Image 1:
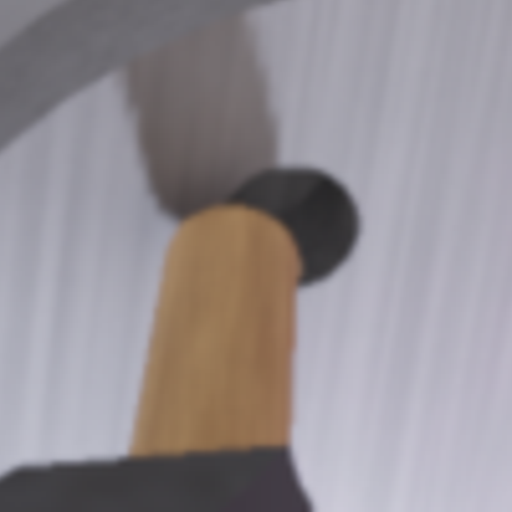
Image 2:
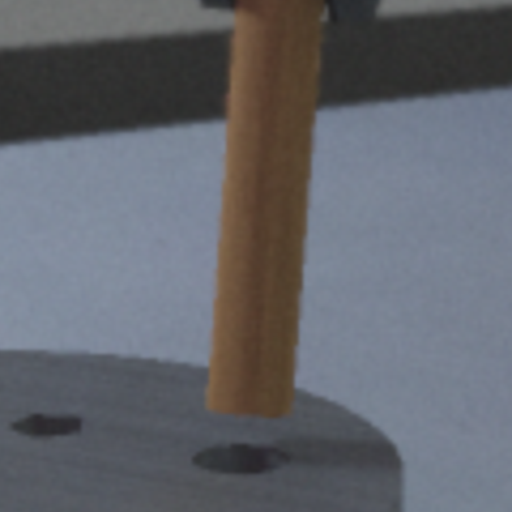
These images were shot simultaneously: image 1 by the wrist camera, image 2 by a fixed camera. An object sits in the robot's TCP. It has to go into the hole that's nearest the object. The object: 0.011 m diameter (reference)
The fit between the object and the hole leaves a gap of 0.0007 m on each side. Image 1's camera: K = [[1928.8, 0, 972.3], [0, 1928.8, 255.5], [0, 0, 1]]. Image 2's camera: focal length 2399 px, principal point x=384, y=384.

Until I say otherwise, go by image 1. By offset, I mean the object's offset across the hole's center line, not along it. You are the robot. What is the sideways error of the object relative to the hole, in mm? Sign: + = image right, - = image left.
-5.7 mm
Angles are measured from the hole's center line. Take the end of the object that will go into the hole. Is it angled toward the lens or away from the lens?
Away from the lens
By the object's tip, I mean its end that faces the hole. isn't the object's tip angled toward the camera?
no
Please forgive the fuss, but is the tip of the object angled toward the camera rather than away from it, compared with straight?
No
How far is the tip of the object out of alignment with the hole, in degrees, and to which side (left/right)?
9 degrees, right
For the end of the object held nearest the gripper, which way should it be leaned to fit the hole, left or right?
right
